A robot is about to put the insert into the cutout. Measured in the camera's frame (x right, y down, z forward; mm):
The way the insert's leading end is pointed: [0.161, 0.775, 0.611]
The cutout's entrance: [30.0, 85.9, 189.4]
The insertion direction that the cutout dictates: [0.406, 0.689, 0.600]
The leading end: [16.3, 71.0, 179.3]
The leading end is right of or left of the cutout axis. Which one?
Left
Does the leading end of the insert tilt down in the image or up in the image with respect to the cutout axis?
Down
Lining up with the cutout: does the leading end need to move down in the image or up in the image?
Down
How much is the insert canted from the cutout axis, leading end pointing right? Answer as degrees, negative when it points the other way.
-15
